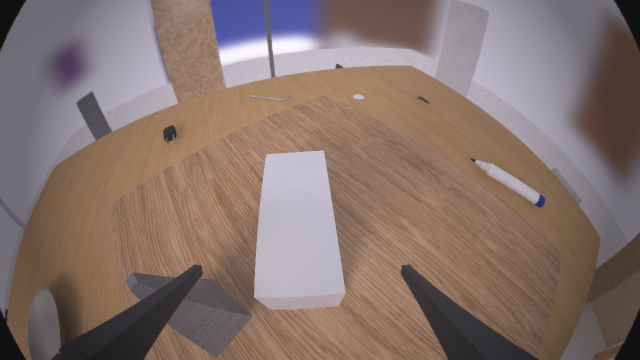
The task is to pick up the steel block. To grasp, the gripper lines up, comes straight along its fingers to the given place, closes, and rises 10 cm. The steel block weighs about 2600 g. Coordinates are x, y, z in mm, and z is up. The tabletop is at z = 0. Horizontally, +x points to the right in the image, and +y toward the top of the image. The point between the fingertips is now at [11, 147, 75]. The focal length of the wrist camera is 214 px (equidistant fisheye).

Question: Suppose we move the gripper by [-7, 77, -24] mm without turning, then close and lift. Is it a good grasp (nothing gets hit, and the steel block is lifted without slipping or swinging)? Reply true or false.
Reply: false

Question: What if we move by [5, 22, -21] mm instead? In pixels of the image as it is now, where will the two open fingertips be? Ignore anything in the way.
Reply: [230, 248] and [391, 246]

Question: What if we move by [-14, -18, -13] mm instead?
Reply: [186, 300] and [372, 310]

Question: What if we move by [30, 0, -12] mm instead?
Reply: [261, 281] and [440, 269]

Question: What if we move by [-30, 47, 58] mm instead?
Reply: [143, 128] and [343, 109]

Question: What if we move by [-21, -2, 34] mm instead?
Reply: [133, 237] and [378, 248]

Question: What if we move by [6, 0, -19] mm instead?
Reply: [225, 281] and [401, 278]

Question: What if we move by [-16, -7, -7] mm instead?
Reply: [182, 280] and [368, 288]

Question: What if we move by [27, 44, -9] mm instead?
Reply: [264, 212] and [421, 207]
